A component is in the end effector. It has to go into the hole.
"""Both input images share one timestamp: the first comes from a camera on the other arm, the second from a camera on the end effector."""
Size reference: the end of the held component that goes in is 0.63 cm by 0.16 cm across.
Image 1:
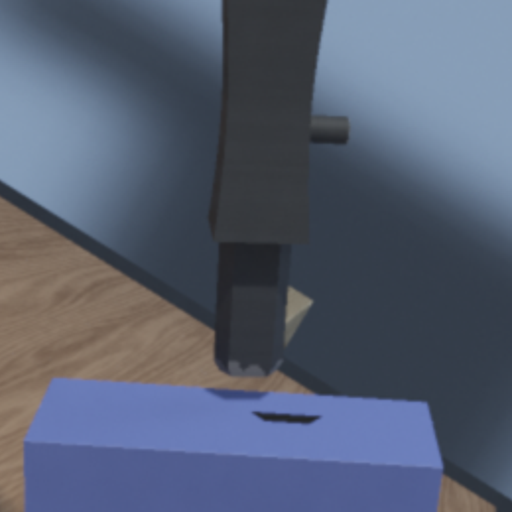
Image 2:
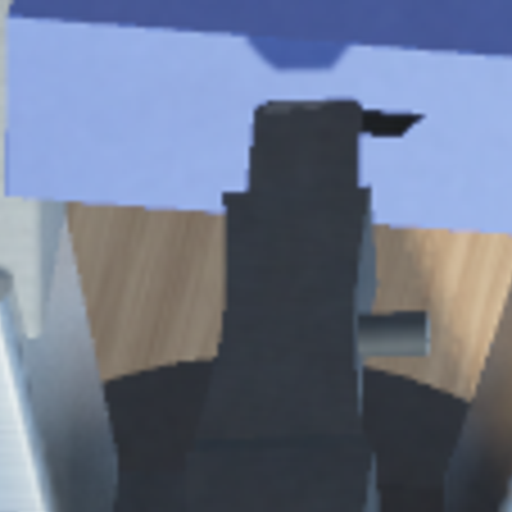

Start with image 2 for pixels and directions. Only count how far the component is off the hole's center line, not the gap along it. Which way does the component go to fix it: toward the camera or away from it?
Away from the camera, 2.6 mm.
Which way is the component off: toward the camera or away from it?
Toward the camera, 2.6 mm.
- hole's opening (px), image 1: (286, 418)
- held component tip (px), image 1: (248, 373)
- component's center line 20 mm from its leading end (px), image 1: (262, 153)
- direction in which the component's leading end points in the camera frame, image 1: [-0.08, 0.91, 0.41]
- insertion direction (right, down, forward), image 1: [-0.08, 0.91, 0.41]
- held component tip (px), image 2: (309, 109)
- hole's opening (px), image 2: (369, 122)
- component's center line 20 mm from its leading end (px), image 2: (295, 312)
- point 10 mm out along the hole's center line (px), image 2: (366, 216)
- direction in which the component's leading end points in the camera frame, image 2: [-0.03, -0.52, 0.85]
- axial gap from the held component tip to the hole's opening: 3.0 mm
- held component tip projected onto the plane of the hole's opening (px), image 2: (311, 83)
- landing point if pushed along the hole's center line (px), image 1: (246, 403)
